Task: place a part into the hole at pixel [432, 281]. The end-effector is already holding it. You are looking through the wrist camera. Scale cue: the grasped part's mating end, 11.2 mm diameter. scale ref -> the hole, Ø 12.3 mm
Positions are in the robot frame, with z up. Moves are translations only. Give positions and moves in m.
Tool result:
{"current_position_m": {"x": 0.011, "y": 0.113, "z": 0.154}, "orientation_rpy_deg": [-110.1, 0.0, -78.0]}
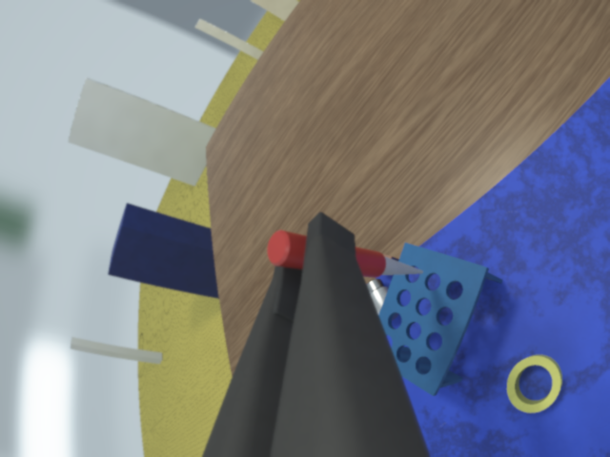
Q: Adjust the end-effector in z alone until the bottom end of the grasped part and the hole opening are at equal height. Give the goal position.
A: {"x": 0.011, "y": 0.113, "z": 0.144}
